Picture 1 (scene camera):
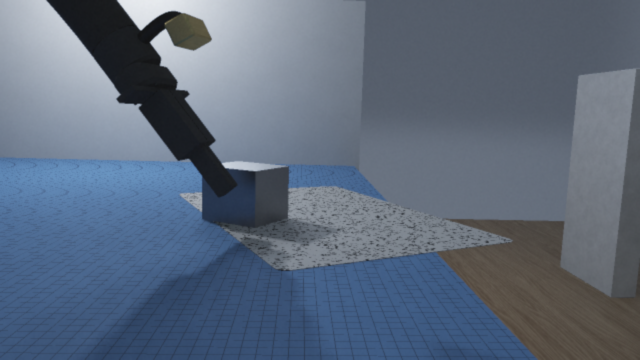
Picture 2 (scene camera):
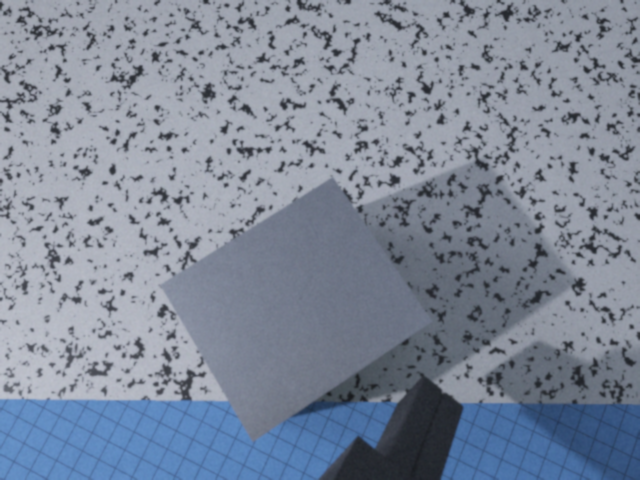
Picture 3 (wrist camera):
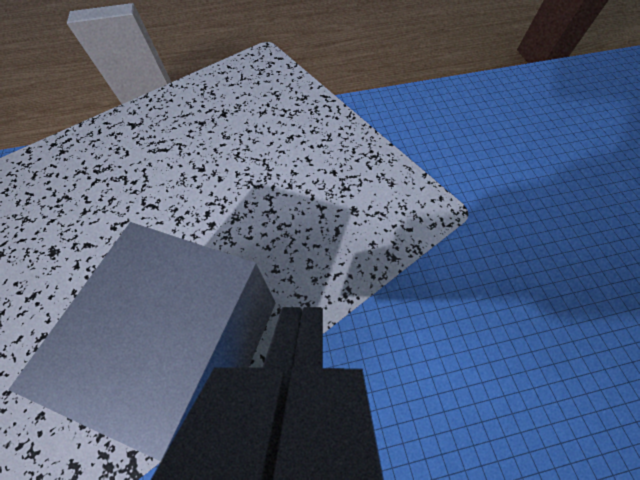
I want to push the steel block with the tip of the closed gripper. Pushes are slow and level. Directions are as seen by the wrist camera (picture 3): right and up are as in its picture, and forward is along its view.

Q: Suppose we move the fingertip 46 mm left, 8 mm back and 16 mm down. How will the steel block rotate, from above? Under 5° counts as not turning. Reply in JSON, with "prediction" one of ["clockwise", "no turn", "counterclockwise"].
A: {"prediction": "clockwise"}

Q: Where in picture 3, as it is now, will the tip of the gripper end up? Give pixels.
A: (192, 369)

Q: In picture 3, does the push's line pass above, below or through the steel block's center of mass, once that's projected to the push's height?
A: Below it
